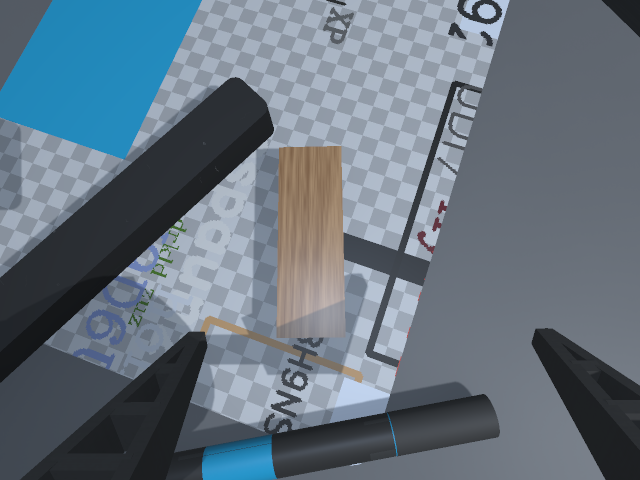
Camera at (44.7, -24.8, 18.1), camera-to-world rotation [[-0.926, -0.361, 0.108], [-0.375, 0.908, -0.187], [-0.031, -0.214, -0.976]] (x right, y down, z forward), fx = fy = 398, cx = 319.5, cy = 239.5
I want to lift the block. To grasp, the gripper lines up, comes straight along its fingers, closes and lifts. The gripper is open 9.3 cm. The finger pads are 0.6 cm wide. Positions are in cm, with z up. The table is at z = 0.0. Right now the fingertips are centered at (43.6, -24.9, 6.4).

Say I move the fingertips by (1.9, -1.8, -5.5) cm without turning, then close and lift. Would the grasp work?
Yes
